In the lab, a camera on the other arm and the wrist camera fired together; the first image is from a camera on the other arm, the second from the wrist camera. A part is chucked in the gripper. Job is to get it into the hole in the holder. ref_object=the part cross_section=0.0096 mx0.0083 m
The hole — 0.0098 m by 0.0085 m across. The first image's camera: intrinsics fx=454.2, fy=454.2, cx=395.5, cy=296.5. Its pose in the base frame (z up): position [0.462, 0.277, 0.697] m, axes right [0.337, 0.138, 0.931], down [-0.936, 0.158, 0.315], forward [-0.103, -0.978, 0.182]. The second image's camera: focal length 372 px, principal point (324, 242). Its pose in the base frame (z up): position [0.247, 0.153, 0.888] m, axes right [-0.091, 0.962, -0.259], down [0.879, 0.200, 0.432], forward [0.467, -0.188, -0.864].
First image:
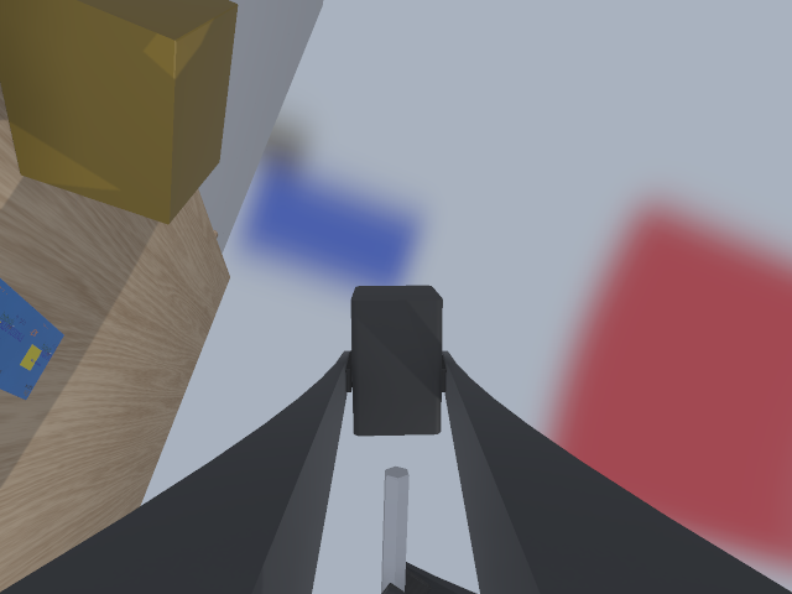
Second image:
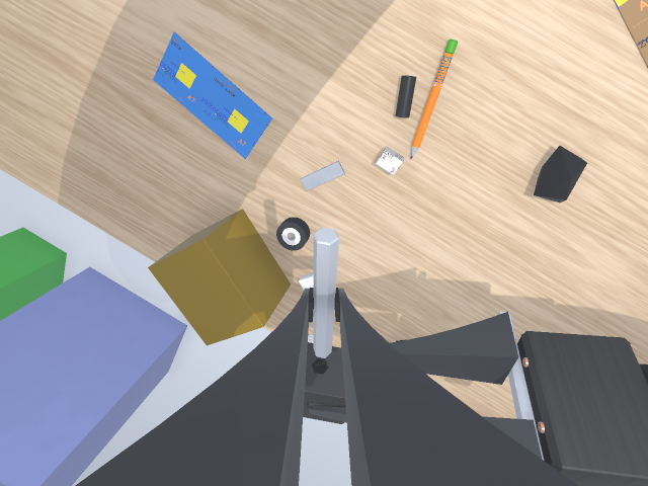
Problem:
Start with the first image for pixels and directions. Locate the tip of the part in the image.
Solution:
(396, 471)
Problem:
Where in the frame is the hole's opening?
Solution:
(393, 413)
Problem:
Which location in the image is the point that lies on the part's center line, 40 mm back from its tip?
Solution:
(393, 572)
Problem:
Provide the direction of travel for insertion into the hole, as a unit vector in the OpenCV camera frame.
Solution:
[0.00, -0.99, -0.16]
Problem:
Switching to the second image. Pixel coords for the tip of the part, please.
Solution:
(322, 350)
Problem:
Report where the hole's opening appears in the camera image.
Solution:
(320, 366)
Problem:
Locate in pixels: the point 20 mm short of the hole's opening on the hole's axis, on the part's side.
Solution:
(319, 349)
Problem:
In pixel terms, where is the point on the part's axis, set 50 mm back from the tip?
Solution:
(324, 291)
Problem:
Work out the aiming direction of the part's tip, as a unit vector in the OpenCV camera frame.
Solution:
[-0.02, 0.70, 0.71]
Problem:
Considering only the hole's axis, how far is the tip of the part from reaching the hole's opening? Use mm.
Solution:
22 mm
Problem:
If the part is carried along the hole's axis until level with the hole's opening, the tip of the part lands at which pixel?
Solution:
(322, 368)
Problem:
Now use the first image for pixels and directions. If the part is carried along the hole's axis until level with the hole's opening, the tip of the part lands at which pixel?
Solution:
(396, 415)
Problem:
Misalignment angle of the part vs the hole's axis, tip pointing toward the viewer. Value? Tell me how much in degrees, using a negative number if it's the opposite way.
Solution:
-1
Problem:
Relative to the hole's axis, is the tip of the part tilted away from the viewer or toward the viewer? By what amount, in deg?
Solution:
Away, 1°
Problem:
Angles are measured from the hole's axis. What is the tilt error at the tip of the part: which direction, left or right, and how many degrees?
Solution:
Right, 2°
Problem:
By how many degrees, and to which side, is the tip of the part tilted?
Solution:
2° to the right
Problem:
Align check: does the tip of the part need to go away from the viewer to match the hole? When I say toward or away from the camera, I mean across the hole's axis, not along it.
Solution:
Yes
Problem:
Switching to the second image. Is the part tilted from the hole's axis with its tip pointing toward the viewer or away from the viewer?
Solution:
Toward
